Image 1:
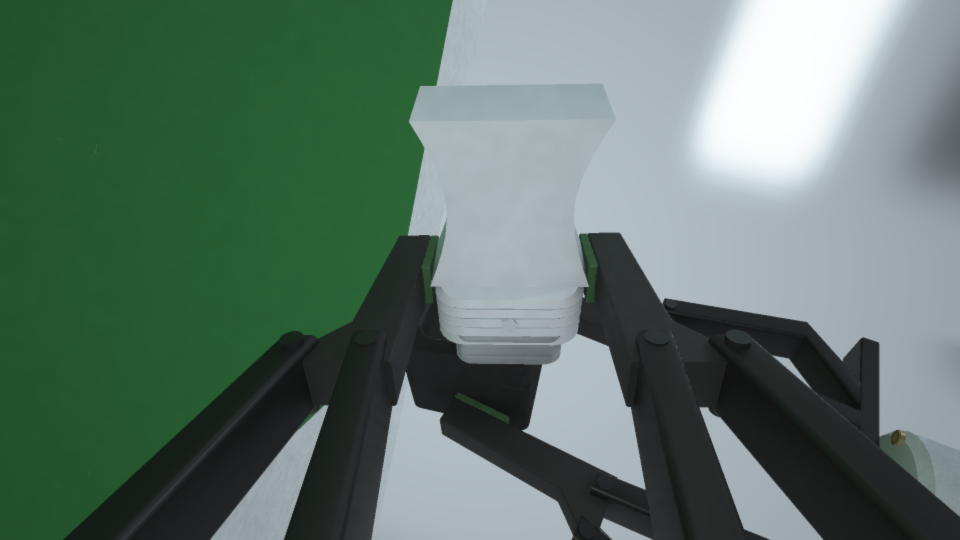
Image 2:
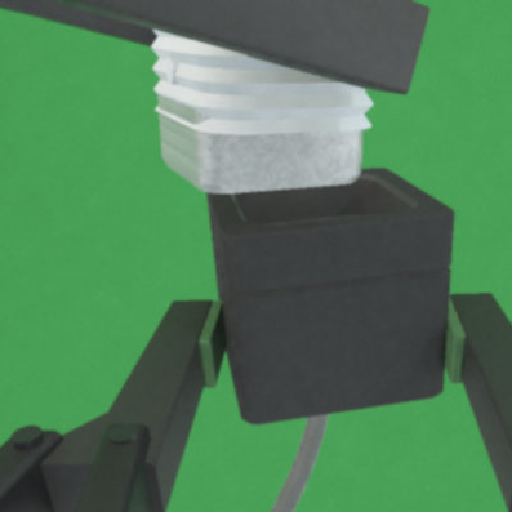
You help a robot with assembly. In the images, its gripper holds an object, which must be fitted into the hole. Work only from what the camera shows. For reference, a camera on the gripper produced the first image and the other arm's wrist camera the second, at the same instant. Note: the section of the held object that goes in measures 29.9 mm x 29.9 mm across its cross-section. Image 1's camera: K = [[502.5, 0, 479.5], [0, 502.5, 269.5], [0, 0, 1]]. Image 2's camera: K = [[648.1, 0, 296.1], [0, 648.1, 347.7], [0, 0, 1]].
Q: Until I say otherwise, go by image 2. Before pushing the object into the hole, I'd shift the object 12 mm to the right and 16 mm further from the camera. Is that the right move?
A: Not yet. Tilt the object's rear end 4° to the left, pivoting on its tip. Turn it 13° clockwise, as seen from its rear end. Then make that move, and guide it straight in.
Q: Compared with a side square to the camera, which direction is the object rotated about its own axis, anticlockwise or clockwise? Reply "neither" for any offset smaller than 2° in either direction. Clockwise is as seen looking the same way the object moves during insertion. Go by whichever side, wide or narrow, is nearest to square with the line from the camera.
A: anticlockwise
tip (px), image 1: x=508, y=327
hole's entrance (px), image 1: x=478, y=304
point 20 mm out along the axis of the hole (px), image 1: x=475, y=263
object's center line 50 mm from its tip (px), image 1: x=509, y=187
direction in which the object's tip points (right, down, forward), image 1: [0.03, 0.75, 0.66]
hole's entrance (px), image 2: x=317, y=196
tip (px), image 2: x=257, y=172
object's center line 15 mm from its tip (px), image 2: x=257, y=85
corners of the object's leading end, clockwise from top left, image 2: x=162, y=162, x=295, y=154, x=362, y=182, x=207, y=195
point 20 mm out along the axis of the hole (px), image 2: x=314, y=96
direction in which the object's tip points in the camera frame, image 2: [-0.02, 0.89, 0.45]
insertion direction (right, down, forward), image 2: [0.05, 0.89, 0.46]
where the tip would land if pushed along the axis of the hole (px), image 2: x=261, y=220
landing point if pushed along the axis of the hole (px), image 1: x=508, y=344
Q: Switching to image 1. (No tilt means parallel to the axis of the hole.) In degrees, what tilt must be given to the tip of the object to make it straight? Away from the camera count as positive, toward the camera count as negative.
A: +4°
